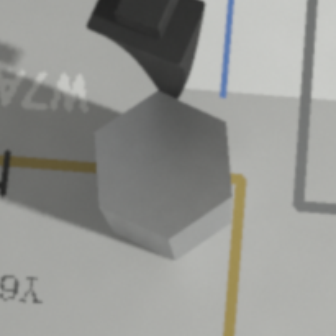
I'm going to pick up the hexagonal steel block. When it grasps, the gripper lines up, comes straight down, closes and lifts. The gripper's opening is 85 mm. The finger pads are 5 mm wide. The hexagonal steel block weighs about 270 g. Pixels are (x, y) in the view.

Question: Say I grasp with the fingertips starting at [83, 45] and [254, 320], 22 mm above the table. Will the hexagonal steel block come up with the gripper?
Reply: Yes
